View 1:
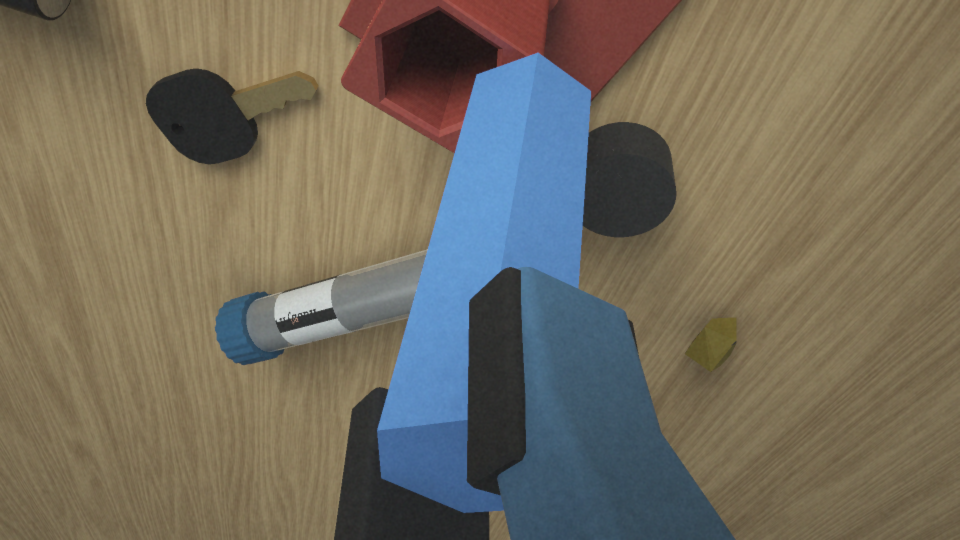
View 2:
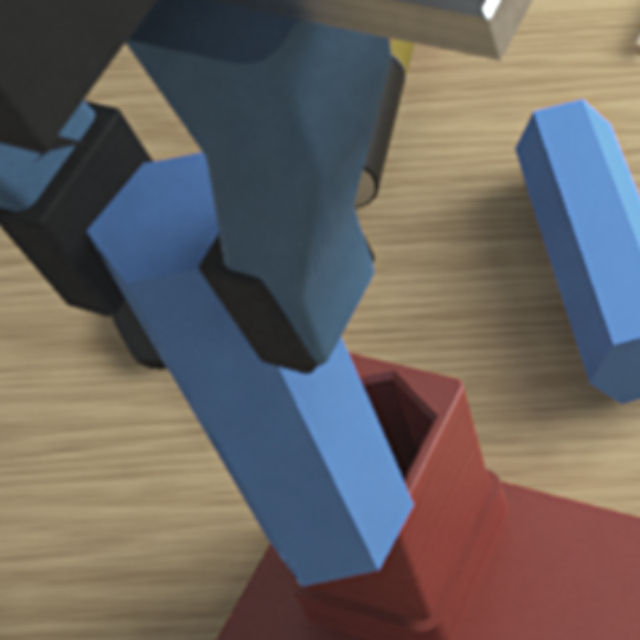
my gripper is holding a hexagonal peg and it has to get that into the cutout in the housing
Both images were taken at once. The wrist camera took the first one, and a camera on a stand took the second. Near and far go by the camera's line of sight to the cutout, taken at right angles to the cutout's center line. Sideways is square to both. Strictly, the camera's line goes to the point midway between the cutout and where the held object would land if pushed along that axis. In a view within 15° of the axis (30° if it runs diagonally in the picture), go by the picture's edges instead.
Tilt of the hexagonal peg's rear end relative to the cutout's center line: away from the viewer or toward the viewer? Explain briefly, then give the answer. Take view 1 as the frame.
If it were straight, the hexagonal peg would be seen about 32° from end-on
It's seen about 34° from end-on
Its rear end leans 34 - 32 = 2° away from the viewer, so its tip points toward the viewer
So: away
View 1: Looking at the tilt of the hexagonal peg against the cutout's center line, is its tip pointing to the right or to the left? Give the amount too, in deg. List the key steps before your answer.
Tip at (529,110)
30 mm back along its center line: (511,218)
If it were straight, that would be at (516,212)
The difference has a component of 3.8 px to the left
At about 6.29 px/mm, that's 3.8 / 6.29 = 0.6 mm
Its rear end leans asin(0.6 / 30) = 1° that way, so its tip points to the right
So: 1° right
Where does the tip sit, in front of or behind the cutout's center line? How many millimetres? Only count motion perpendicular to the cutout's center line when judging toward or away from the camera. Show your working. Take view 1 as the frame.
View 1: tip at (529,110), cutout at (438,76)
View 2: tip at (339,520), cutout at (360,432)
Let g be the gap along the axis, d the offset away from view 1's camera, and s the offset to the right in view 1
s ≈ 18.1 mm
In view 1 it looks 0.2 mm out along the axis: 0.51 g + 0.85 d - 0.12 s = 0.2
In view 2 it looks -8.0 mm across the axis (right is positive): -0.93 d - 0.36 s = -8.0
Solving: g = 2.0 mm, d = 1.6 mm
So: 1.6 mm behind
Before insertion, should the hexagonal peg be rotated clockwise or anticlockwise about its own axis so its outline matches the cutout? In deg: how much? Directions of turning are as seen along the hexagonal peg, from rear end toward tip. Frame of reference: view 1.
2° anticlockwise
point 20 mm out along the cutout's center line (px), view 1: (419,136)
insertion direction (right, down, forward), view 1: [0.12, -0.70, 0.70]
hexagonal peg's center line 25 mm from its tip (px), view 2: (294,432)
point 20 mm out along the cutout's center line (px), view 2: (334,363)
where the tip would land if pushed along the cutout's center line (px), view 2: (342,526)
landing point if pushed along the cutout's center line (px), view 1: (530,105)
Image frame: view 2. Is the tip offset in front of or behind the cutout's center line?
in front
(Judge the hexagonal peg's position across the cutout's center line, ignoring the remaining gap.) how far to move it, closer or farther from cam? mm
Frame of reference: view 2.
farther, 16.1 mm
